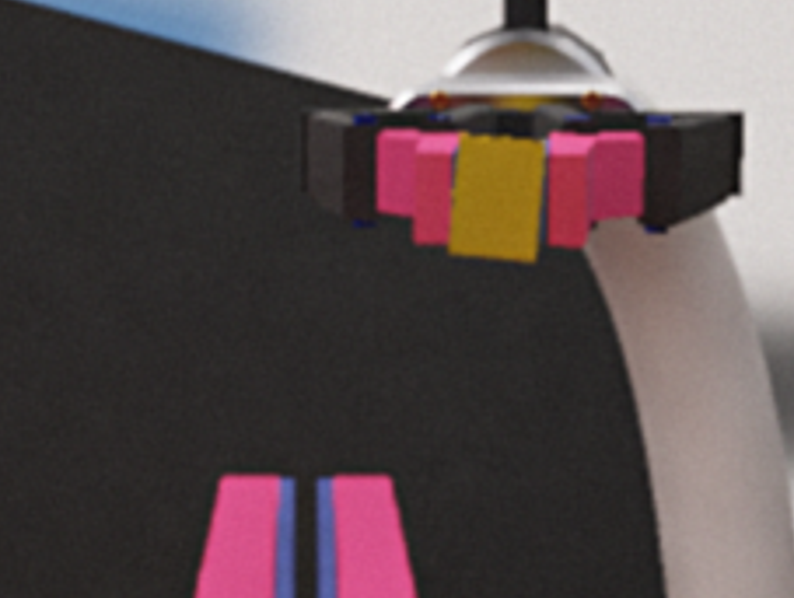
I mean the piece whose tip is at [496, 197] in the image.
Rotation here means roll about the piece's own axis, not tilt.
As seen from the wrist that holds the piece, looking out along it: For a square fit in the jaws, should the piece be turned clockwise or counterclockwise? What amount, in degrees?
Clockwise, 4°

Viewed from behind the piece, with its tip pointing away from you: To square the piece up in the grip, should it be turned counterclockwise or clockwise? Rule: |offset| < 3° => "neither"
Clockwise

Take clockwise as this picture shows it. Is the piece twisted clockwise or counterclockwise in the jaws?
Clockwise

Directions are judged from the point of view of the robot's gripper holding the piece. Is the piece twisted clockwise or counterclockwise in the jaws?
Counterclockwise
